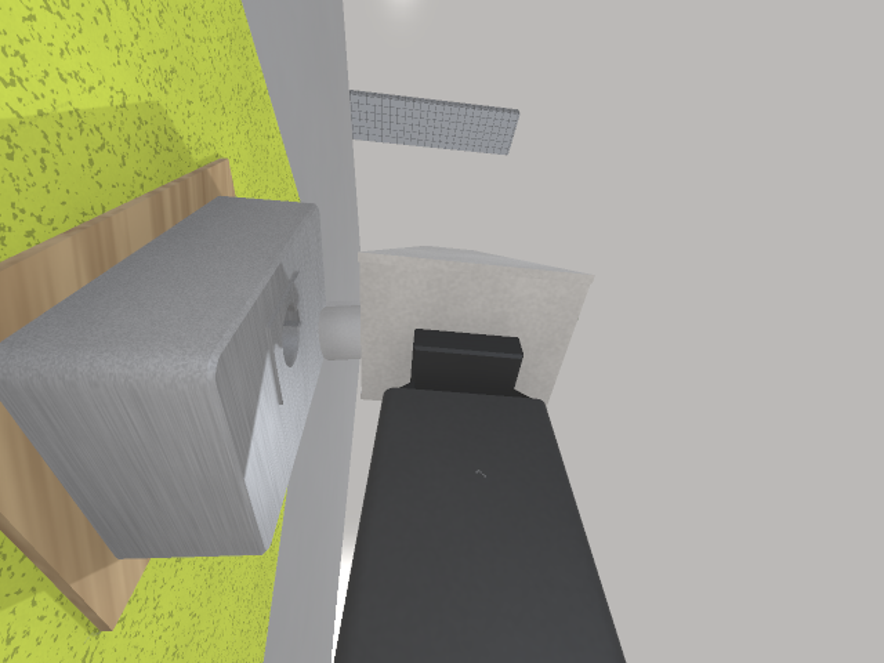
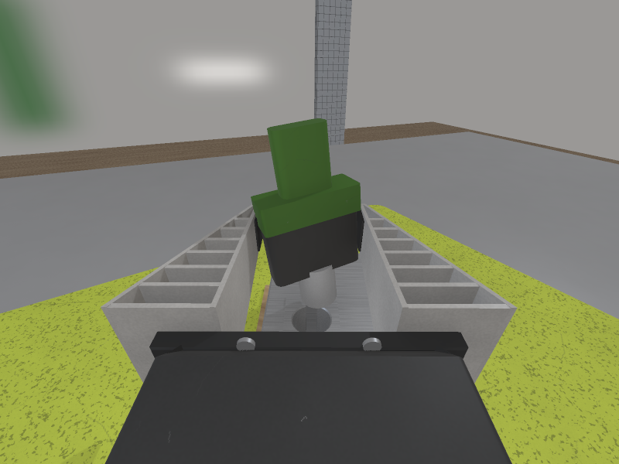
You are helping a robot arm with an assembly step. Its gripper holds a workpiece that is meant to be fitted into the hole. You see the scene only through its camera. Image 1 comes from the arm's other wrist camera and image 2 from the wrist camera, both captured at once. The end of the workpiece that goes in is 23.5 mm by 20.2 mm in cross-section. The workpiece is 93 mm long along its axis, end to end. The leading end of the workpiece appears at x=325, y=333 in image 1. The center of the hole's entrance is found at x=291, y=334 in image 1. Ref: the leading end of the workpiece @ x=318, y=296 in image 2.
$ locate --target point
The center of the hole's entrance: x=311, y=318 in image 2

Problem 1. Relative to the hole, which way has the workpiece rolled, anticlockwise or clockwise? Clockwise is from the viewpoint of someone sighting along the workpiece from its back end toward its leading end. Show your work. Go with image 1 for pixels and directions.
Across its leading end, its midline runs from x=322, y=359 to x=328, y=309
Matched to the hole, that would run from x=319, y=351 to x=330, y=317
So it's rolled about 23° anticlockwise
So: anticlockwise
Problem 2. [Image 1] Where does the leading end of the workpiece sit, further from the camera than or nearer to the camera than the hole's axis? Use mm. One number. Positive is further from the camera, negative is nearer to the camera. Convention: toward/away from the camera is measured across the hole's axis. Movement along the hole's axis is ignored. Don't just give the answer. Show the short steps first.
Image 1: leading end at x=325, y=333, hole at x=291, y=334
Image 2: leading end at x=318, y=296, hole at x=311, y=318
Let g be the gap along the axis, d the offset away from image 1's camera, and s the offset downward in image 1
s ≈ -0.9 mm
In image 1 it looks 11.7 mm out along the axis: 0.97 g + 0.25 d = 11.7
In image 2 it looks 4.0 mm across the axis (right is positive): 0.57 d + 0.82 s = 4.0
Solving: g = 9.9 mm, d = 8.3 mm
So: +8.3
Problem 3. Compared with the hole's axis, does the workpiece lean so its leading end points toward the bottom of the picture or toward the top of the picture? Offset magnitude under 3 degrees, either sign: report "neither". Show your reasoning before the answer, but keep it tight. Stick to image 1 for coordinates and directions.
Leading end at x=325, y=333
10 mm back along its center line: x=352, y=332
If it were straight, that would be at x=352, y=334
The difference has a component of 2.4 px toward the top of the picture
At about 2.64 px/mm, that's 2.4 / 2.64 = 0.9 mm
Its back end leans asin(0.9 / 10) = 5° that way, so its leading end points toward the bottom of the picture
So: down
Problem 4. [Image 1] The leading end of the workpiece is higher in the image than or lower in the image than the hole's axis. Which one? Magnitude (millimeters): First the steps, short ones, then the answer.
Leading end at x=325, y=333, hole at x=291, y=334
Gap along the axis ≈ 9.9 mm
Pushed straight in, it lands at x=298, y=332
Its miss has a component of 2.5 px toward the top of the picture
Scale that way ≈ 2.76 px/mm
Offset = 2.5 / 2.76 = 0.9 mm
So: higher, 0.9 mm
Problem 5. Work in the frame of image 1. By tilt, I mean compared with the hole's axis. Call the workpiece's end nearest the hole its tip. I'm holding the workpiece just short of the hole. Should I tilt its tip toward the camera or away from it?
Toward the camera.
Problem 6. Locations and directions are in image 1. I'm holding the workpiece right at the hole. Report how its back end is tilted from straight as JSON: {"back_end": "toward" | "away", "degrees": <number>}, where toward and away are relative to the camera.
{"back_end": "toward", "degrees": 4}
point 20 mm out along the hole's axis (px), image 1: x=350, y=337
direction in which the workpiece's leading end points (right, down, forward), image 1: [-1.00, 0.05, -0.06]
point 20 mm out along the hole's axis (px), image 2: x=311, y=291
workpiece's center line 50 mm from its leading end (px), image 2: x=308, y=217
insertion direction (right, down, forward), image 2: [0.00, 0.87, 0.49]
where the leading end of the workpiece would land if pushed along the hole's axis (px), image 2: x=318, y=309
